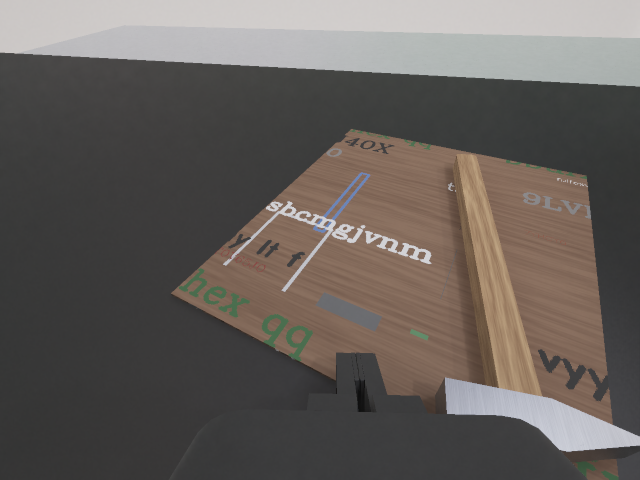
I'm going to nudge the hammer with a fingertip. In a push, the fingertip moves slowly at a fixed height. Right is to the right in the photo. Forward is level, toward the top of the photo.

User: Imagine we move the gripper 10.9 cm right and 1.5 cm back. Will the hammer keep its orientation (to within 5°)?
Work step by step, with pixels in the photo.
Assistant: The push goes from (355, 373) to (574, 399).
In the photo, it goes mostly right.
The center of mass is at (507, 379).
The push's line passes below the center of mass.
Pushing right, below the center of mass, turns it counterclockwise.
Answer: No

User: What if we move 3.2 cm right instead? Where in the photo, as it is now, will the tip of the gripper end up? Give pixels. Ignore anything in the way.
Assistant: (414, 372)
